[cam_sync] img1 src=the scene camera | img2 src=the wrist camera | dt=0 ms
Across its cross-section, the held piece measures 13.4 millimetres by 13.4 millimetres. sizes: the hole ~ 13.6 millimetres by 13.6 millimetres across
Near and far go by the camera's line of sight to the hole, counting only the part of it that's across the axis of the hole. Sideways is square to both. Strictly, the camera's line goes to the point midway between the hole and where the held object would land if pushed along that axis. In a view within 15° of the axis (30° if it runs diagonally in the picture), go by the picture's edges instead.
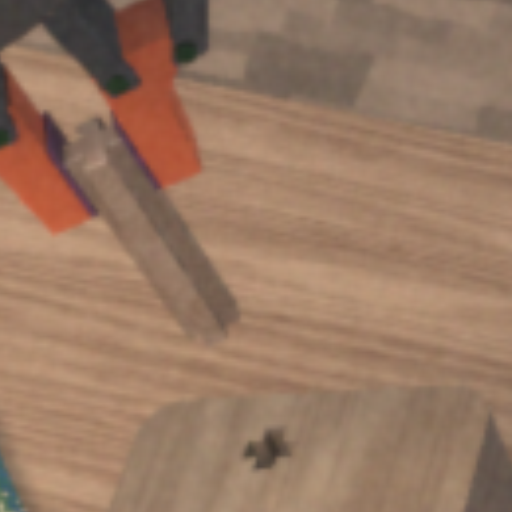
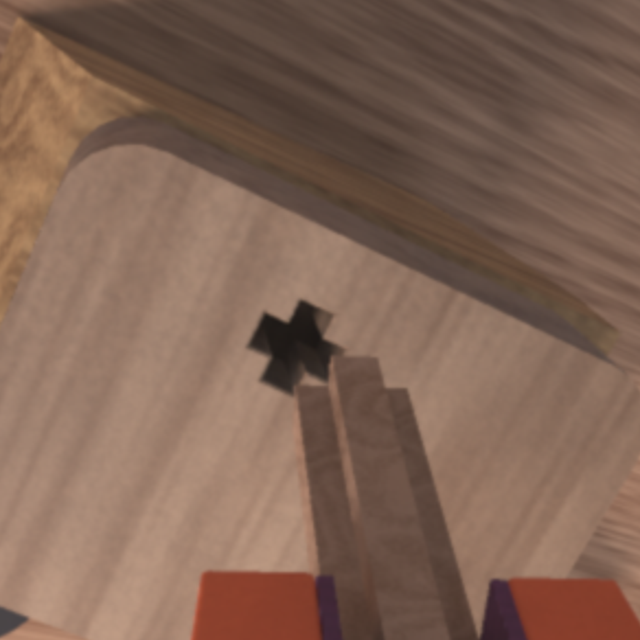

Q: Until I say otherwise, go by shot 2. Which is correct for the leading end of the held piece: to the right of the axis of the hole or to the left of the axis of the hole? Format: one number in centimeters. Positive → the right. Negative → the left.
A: 0.36
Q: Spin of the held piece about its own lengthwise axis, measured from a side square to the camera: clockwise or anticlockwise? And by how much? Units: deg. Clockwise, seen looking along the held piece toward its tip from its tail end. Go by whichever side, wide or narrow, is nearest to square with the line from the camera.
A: 15.0° clockwise
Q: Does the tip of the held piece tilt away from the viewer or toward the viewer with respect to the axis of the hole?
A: toward
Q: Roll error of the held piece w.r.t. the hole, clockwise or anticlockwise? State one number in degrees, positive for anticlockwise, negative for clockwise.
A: 23.3
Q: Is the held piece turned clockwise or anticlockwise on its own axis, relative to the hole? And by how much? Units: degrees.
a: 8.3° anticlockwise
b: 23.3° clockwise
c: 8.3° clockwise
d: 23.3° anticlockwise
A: d
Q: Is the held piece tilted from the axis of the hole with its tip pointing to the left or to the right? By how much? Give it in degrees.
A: 5.4° right
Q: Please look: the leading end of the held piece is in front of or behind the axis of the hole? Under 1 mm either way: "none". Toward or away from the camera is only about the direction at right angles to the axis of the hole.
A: in front
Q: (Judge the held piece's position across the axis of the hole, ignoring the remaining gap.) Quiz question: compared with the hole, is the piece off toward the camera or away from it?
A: Toward it
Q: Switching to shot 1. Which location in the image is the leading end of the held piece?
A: [214, 322]
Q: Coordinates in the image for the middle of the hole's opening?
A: [269, 447]
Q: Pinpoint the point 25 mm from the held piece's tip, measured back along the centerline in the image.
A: [170, 259]
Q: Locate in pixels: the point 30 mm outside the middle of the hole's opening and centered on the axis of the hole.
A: [224, 365]
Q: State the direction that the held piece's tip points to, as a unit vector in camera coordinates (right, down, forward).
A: [0.34, 0.38, 0.86]
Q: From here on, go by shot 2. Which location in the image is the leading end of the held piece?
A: [348, 404]
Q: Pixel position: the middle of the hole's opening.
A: [297, 347]
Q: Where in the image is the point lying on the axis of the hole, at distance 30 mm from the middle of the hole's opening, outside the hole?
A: [320, 412]
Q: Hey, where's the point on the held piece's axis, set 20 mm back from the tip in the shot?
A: [366, 491]
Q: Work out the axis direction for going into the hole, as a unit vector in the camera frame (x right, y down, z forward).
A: [-0.07, -0.39, 0.92]
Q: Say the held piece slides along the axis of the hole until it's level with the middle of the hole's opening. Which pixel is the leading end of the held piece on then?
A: [312, 320]
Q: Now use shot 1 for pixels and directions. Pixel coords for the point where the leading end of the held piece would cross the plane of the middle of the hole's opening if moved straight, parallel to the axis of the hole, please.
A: [275, 432]
